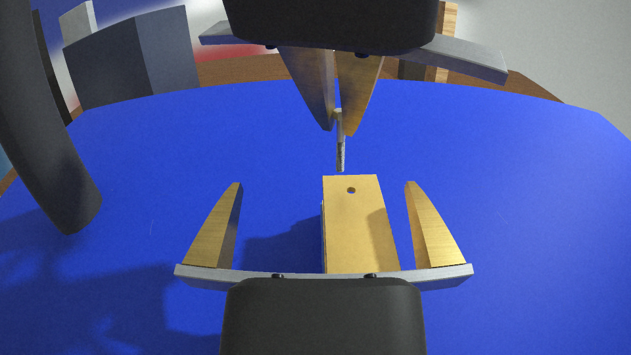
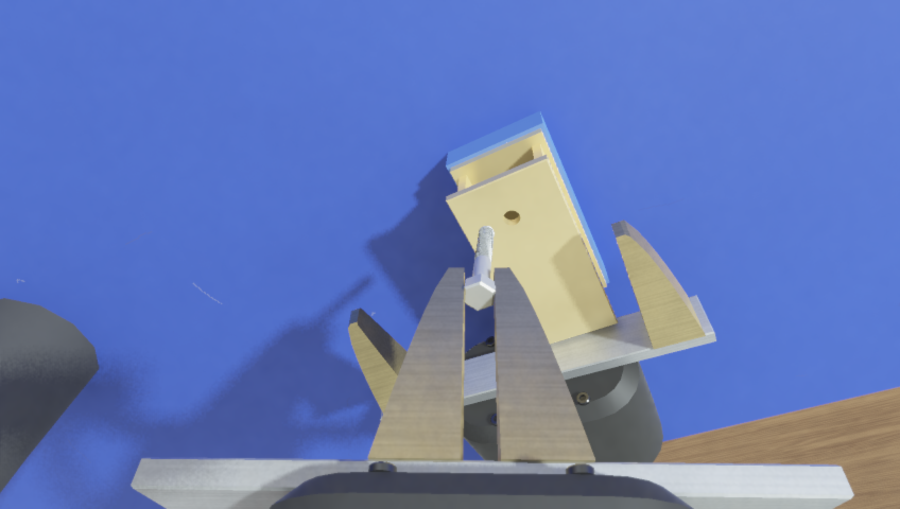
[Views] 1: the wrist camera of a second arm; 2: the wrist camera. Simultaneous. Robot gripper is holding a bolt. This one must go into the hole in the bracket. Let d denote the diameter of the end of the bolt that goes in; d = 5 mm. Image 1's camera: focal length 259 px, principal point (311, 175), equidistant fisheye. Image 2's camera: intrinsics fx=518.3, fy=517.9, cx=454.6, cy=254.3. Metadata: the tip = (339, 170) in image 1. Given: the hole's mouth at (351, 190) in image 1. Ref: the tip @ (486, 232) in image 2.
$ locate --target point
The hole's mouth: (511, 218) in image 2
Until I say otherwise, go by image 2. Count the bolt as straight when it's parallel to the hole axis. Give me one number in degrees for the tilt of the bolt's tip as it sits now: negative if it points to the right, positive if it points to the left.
-2.4°

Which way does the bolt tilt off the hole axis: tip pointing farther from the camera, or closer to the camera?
Farther

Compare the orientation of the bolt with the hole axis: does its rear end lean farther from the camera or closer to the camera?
Closer

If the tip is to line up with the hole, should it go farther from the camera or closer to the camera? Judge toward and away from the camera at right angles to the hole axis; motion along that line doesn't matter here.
Farther

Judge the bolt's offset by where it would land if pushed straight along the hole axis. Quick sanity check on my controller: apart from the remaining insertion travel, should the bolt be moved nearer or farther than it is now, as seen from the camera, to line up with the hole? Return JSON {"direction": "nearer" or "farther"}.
{"direction": "farther"}

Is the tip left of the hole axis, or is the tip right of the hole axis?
Left

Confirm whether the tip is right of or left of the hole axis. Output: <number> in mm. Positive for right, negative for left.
-8

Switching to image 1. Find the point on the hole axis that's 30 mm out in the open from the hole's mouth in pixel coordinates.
(354, 149)

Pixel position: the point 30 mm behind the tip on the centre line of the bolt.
(341, 122)

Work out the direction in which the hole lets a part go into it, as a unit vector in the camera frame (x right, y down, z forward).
[0.03, 0.77, 0.64]

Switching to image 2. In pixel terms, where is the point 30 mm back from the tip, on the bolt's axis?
(480, 282)

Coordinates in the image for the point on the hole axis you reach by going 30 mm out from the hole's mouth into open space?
(515, 270)

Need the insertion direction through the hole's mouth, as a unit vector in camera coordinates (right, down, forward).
[0.06, -0.56, 0.83]

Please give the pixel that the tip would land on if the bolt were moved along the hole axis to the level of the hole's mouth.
(486, 213)

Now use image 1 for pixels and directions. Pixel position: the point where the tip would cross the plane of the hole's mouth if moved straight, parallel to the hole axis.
(339, 185)

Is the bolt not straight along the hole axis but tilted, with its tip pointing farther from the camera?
No

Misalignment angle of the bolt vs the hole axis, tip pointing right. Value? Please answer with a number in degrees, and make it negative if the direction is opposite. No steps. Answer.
1.0
